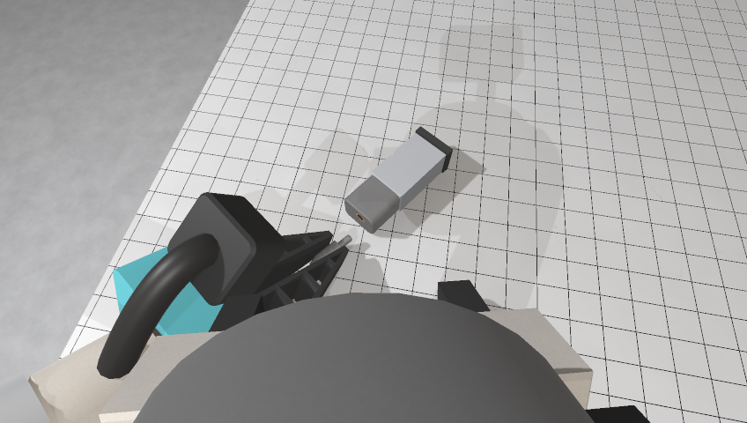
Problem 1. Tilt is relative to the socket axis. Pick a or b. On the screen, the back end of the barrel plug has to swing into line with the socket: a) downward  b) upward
a

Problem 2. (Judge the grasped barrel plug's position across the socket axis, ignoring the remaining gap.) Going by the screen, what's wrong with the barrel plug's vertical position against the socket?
It's low

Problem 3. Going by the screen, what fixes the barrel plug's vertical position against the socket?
Bring it higher

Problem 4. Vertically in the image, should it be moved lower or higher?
Higher
